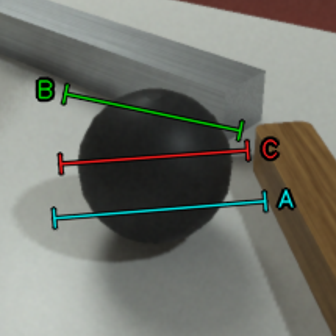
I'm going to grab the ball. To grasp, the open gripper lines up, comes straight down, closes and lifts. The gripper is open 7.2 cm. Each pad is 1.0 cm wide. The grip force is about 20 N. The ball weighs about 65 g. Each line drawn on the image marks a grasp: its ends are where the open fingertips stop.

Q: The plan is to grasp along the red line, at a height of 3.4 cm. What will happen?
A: It's held firmly, and lifts cleanly.
